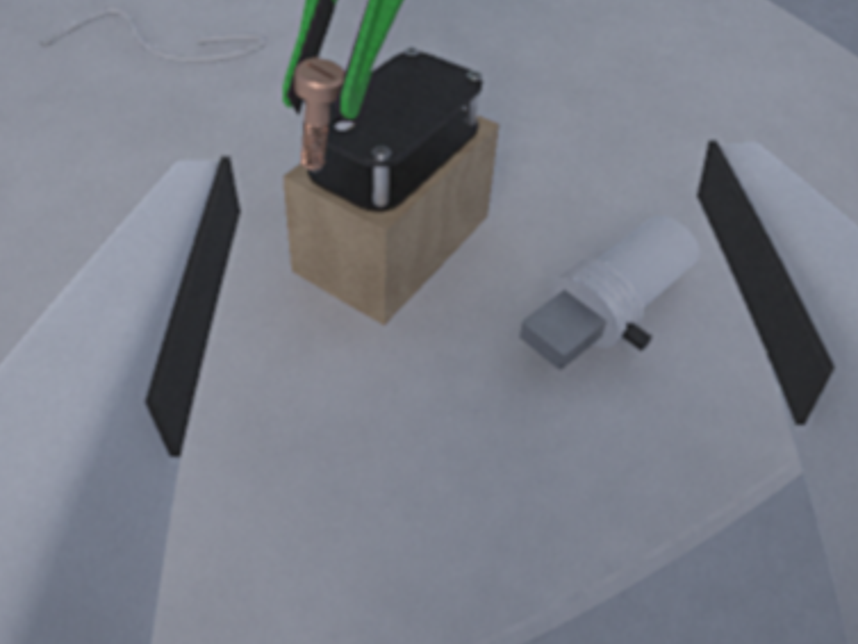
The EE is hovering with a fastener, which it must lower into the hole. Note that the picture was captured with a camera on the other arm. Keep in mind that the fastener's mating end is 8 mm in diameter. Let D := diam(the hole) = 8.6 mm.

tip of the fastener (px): (312, 161)
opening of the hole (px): (345, 123)

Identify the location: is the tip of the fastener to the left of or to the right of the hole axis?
left

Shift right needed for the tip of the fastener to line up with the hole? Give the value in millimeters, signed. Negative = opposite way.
12
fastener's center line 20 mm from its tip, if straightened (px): (309, 111)

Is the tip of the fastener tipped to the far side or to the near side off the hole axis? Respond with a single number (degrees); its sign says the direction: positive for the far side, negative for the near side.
2.6

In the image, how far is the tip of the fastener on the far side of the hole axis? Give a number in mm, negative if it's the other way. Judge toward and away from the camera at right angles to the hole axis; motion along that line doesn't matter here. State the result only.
-29

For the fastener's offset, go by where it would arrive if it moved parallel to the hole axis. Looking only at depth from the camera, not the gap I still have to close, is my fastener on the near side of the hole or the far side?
It's on the near side.
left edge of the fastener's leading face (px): (300, 161)
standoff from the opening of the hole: 6 mm
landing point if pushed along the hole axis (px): (312, 175)

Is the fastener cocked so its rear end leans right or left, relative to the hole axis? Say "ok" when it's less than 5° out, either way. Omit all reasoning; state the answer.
right
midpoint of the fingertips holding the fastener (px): (316, 110)
